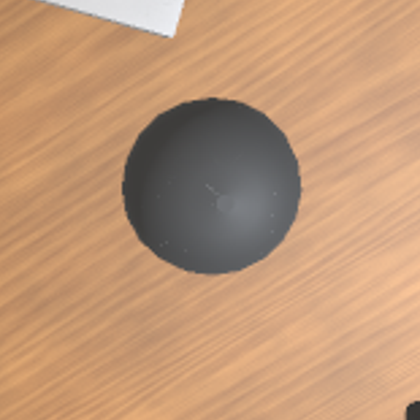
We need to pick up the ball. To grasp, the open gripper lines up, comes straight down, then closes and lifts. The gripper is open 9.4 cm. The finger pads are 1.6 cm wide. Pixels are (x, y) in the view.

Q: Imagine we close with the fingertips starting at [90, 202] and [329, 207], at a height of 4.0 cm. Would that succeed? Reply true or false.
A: true
